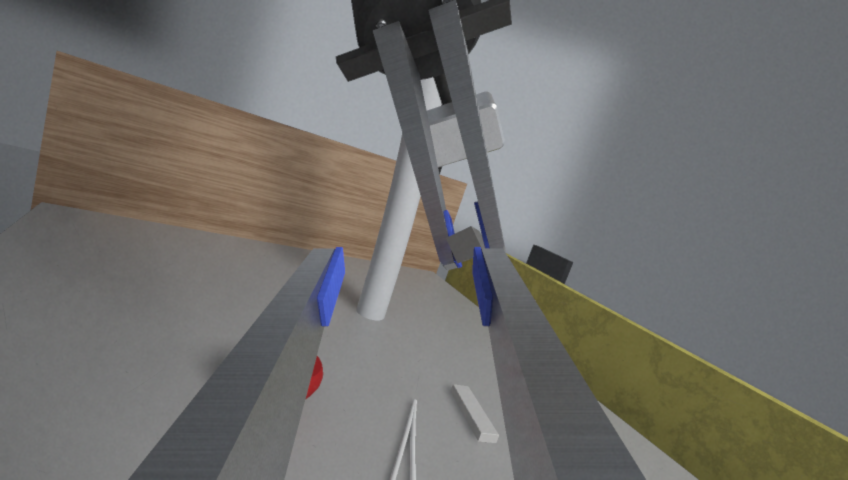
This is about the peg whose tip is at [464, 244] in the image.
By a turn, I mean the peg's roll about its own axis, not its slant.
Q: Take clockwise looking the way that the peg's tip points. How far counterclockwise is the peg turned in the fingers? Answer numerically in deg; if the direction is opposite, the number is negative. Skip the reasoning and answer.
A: -10

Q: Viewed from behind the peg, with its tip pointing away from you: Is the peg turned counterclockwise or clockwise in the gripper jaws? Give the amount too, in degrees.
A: 10° clockwise

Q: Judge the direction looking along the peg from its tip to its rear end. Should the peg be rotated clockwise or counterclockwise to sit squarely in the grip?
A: Clockwise
